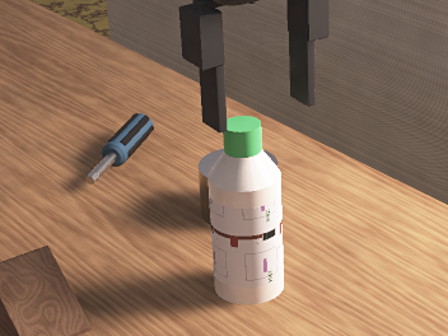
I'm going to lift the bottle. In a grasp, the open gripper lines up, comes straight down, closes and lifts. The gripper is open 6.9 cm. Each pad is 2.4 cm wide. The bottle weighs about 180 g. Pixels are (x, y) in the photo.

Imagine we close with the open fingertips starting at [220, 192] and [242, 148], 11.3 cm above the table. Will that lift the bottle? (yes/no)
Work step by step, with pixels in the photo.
Way in: a finger hits the bottle at [255, 117].
Answer: no
